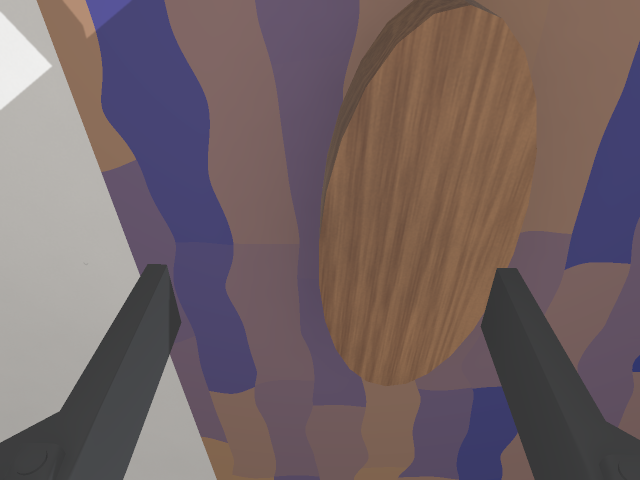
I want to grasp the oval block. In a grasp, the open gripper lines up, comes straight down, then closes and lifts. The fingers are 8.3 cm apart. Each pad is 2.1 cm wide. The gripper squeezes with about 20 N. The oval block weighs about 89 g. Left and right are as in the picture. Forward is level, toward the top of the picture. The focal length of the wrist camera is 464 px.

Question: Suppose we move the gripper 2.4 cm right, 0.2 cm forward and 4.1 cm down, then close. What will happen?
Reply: It's held firmly, and lifts cleanly.
